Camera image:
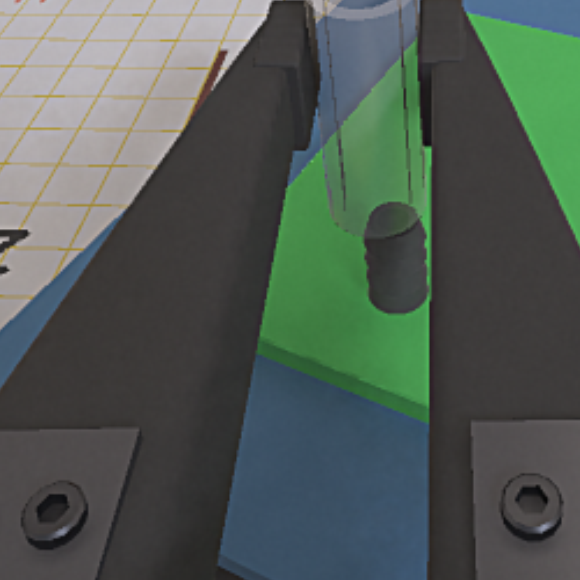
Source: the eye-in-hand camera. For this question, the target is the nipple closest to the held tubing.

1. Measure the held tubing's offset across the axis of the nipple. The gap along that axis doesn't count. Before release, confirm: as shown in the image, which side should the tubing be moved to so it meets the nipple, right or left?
Right
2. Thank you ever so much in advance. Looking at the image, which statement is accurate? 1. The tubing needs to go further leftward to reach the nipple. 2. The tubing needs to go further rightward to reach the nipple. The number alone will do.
2
